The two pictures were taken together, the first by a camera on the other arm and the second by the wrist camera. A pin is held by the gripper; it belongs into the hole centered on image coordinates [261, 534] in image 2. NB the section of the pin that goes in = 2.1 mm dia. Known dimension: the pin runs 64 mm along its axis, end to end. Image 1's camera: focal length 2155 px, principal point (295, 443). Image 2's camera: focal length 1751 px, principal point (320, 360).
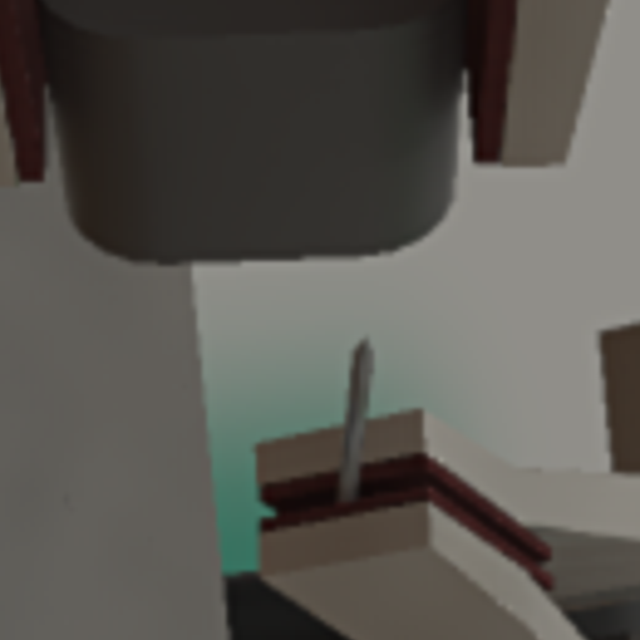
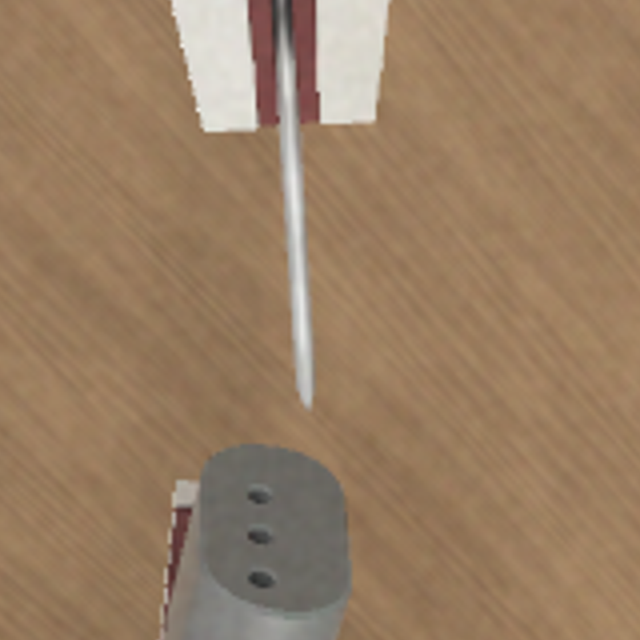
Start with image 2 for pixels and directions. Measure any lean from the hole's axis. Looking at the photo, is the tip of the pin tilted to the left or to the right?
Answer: To the right.

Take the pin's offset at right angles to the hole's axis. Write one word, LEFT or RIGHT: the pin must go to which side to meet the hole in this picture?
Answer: LEFT

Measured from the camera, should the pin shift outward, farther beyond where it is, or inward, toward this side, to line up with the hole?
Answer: Outward
